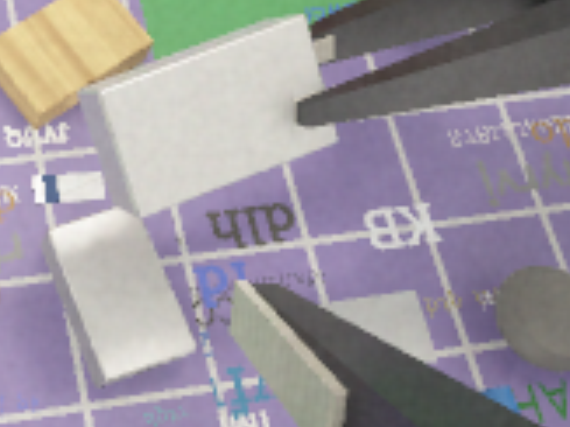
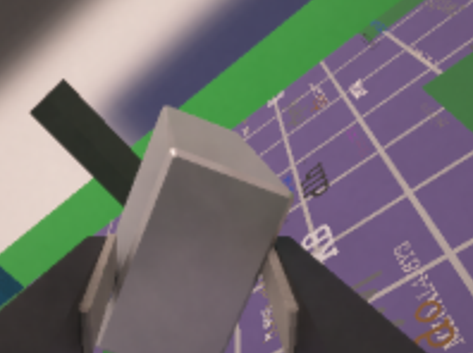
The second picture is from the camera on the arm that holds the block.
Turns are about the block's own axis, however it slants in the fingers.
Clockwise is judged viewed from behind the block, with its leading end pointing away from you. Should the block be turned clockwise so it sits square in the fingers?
no
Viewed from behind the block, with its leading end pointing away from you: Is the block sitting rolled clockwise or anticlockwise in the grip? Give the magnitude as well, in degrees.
clockwise, 22 degrees
